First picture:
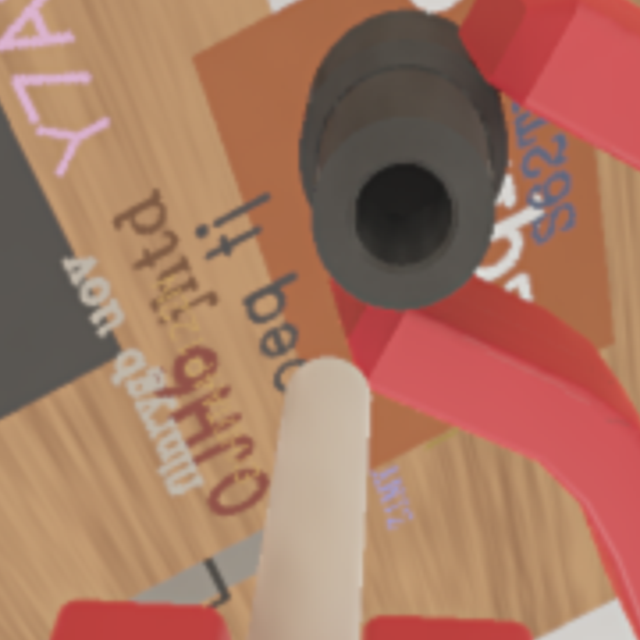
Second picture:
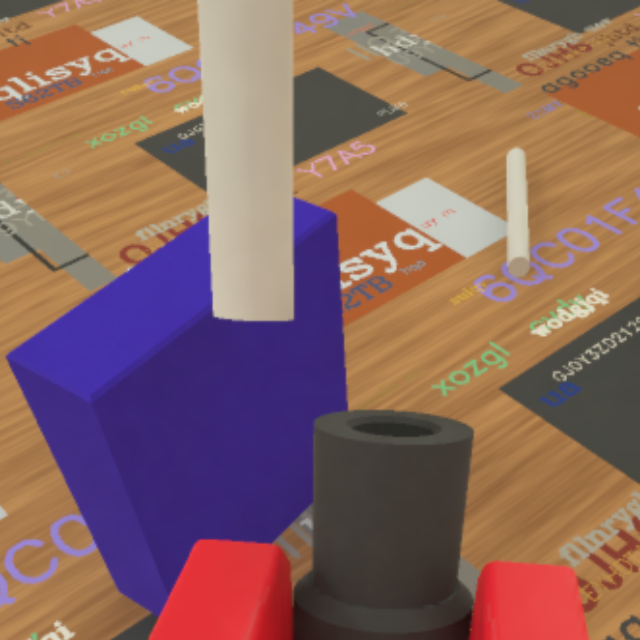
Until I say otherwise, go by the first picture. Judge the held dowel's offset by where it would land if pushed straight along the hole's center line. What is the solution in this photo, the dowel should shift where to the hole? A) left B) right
B

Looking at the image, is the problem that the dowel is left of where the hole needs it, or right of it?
It's left of it.

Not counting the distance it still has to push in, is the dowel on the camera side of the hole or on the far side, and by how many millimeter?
On the far side, 9.2 mm.

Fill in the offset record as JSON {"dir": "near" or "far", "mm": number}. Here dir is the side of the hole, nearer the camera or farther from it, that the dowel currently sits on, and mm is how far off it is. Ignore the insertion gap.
{"dir": "far", "mm": 9.2}

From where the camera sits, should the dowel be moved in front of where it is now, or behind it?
in front
